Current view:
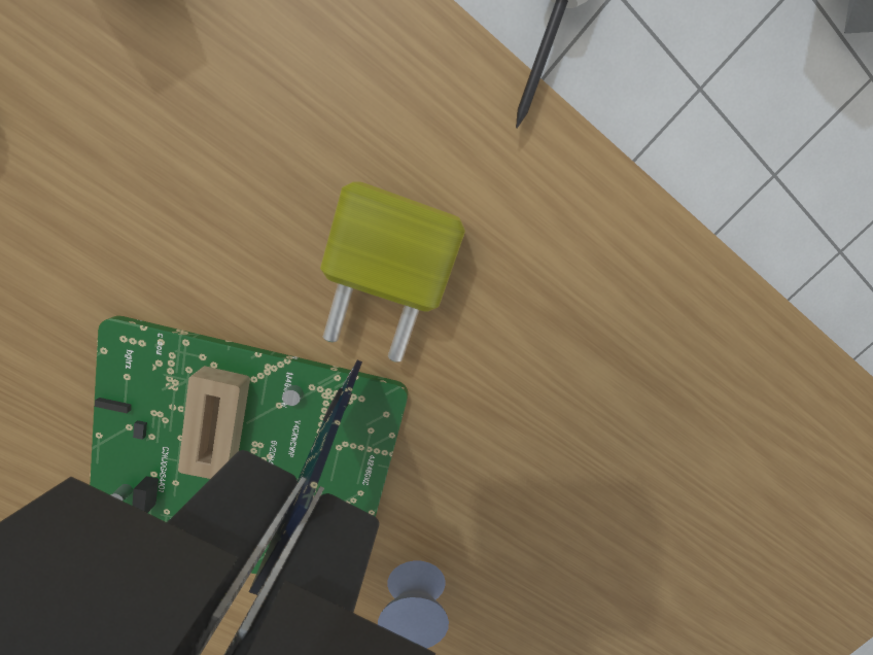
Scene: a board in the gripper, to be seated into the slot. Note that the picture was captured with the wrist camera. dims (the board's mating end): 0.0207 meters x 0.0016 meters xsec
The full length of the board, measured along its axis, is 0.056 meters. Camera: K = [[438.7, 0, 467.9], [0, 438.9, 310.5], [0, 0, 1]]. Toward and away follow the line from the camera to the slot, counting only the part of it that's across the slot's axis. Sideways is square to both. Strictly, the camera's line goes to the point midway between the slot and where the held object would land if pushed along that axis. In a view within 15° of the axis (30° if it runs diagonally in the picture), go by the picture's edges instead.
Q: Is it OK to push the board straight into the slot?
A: No. Swing the board's tail end 2.3° left, pivoting on its tip. Roll it 15.0° counterclockwise, as seen from its tail end. Move the board 23.7 mm left and 36.1 mm away from the camera. Then slide it straight in.
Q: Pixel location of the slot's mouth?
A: [208, 430]
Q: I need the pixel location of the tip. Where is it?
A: [343, 389]
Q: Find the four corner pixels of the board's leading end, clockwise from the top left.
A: [357, 359], [362, 361], [330, 418], [325, 416]
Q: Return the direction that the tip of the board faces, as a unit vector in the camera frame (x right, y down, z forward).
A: [-0.08, -0.31, 0.95]
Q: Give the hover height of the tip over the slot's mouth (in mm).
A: 1.7 mm
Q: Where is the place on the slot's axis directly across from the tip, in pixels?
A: [204, 434]
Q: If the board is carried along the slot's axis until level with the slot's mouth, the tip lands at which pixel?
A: [344, 386]
